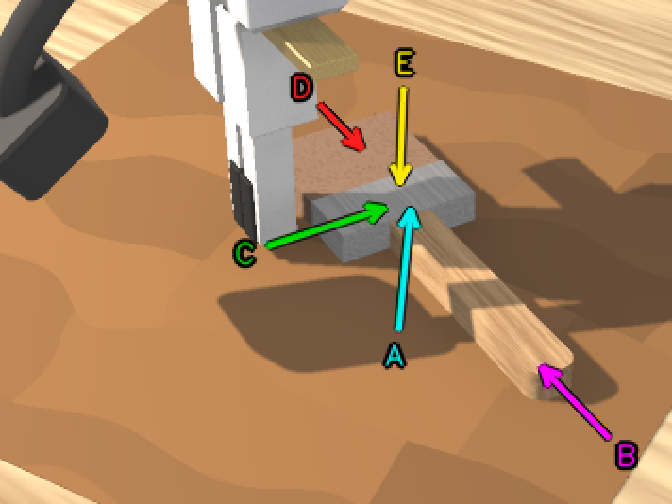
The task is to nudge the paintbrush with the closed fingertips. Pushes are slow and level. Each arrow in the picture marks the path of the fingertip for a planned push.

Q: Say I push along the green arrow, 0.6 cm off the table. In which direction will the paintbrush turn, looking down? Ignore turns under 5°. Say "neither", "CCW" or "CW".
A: CW
